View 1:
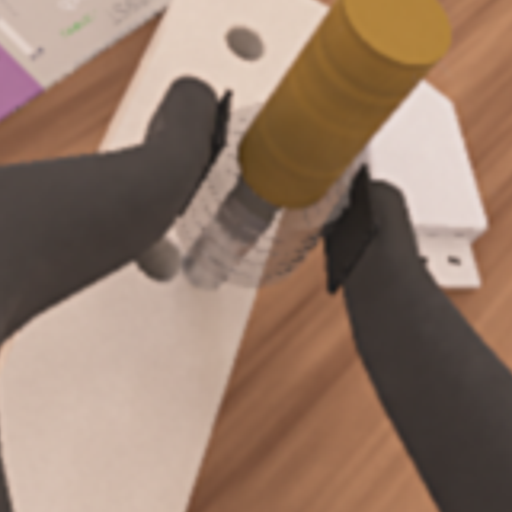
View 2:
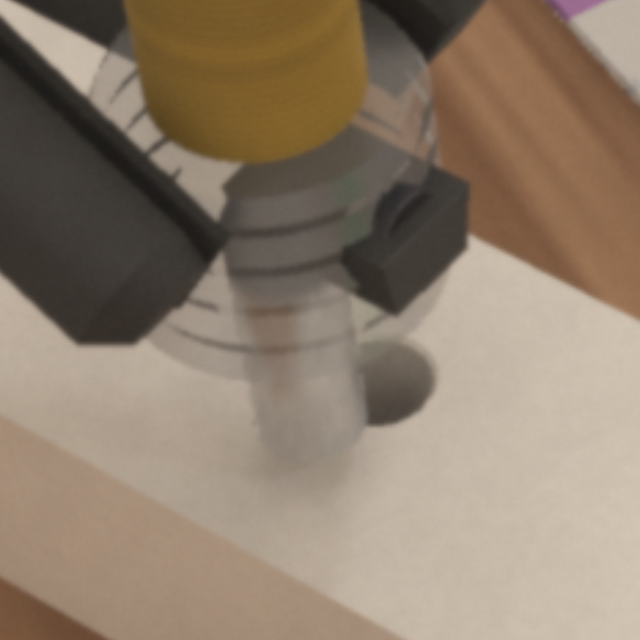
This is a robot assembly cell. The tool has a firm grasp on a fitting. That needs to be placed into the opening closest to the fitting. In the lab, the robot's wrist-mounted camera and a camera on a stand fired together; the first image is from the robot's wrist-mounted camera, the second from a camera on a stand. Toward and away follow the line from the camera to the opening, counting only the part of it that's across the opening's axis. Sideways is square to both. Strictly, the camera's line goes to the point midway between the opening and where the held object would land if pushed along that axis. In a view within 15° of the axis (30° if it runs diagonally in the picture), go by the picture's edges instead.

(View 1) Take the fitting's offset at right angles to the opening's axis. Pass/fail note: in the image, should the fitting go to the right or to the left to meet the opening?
To the left

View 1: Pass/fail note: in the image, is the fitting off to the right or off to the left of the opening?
Off to the right

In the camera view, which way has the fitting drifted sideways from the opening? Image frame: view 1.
To the right

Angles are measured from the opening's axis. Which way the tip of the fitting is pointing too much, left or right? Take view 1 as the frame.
It points too much to the right.
